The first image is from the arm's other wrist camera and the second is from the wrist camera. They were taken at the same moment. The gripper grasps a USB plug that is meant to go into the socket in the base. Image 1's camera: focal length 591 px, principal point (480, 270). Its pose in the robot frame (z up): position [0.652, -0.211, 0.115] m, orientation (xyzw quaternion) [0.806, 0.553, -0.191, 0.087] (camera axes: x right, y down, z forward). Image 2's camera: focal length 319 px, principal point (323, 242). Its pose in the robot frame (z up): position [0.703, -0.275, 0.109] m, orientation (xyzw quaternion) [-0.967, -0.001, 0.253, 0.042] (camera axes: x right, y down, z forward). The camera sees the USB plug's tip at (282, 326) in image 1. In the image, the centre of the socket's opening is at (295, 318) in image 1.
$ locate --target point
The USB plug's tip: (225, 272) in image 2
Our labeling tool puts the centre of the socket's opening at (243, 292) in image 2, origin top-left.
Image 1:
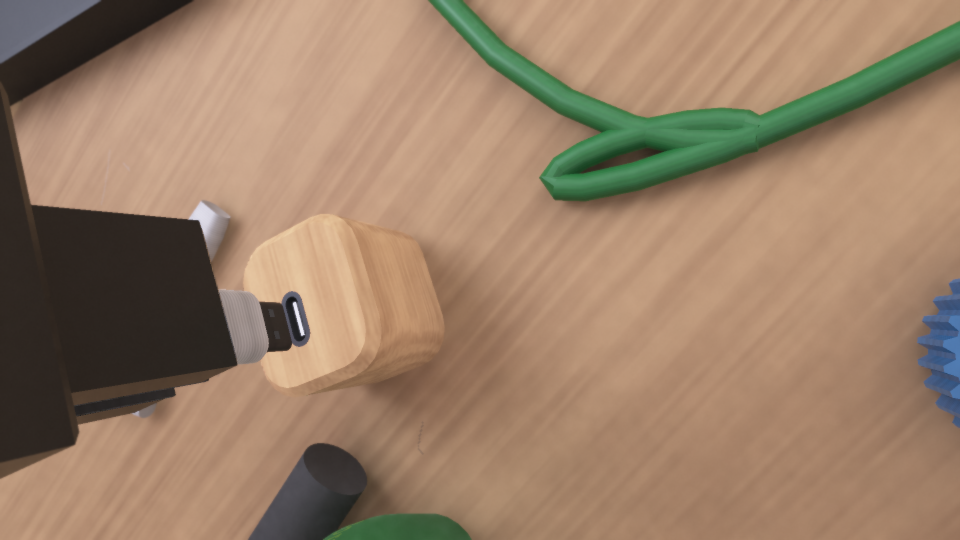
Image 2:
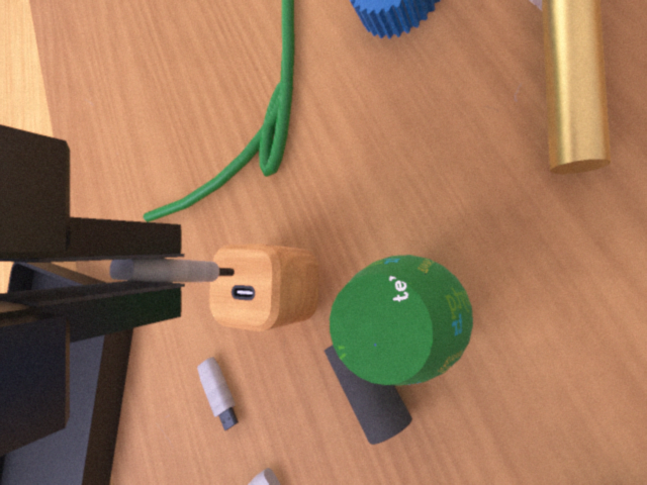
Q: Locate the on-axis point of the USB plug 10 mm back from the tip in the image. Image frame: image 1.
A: (236, 326)
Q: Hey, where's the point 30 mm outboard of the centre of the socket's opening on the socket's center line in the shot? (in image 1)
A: (151, 319)
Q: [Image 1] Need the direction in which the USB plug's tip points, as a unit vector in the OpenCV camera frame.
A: [0.39, 0.08, 0.92]
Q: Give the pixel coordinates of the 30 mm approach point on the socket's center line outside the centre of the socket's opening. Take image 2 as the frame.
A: (160, 299)
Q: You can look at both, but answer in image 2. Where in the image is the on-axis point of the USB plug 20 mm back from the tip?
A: (163, 270)
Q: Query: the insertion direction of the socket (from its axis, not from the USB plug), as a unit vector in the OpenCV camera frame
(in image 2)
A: [0.49, 0.08, 0.87]
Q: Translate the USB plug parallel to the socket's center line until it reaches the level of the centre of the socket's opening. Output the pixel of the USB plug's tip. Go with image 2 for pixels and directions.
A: (252, 272)
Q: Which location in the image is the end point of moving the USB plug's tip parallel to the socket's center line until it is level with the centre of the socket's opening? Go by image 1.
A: (329, 325)
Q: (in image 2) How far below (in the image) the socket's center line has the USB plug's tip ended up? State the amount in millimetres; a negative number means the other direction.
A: -6.7
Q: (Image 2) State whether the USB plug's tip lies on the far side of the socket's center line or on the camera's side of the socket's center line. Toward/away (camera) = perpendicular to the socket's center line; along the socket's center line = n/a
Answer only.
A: Camera's side
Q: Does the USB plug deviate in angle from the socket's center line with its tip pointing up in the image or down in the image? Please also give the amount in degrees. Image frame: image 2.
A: 1° down
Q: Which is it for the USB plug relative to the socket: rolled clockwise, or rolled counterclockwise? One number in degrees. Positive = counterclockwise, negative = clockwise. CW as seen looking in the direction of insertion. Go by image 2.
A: 0
